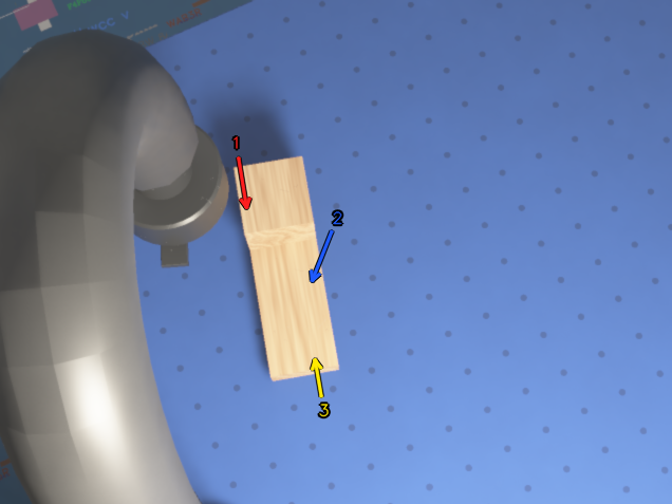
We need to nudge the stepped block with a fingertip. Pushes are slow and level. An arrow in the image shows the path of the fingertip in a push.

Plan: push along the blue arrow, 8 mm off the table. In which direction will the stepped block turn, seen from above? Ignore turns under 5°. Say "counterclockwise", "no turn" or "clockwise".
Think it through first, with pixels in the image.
The push goes from [331, 231] to [312, 280].
In the image, it goes mostly down.
The center of mass is at [283, 245]. Projected to the push's height, it's at [284, 250].
The push's line passes right of the center of mass.
Pushing down, right of the center of mass, turns it clockwise.
Answer: clockwise
